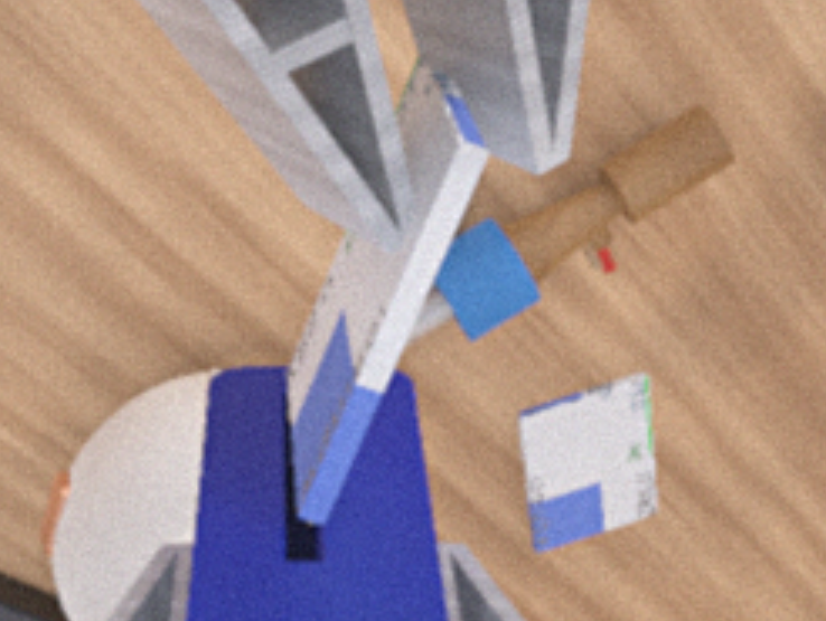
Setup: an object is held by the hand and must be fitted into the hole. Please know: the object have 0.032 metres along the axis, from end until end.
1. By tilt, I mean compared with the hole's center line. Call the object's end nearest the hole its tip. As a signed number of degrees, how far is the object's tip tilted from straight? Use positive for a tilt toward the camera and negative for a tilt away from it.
+4°
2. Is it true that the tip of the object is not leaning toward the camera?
No
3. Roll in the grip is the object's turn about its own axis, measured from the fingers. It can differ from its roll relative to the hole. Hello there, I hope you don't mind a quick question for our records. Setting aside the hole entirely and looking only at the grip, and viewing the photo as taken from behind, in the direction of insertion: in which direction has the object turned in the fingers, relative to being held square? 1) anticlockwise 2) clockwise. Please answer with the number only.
2
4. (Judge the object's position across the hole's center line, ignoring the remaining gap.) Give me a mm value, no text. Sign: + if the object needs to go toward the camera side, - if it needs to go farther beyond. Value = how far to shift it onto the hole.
2.2
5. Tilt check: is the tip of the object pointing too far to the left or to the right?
left
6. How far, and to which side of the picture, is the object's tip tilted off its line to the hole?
20° to the left
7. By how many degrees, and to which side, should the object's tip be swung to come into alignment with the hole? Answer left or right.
20 degrees, right
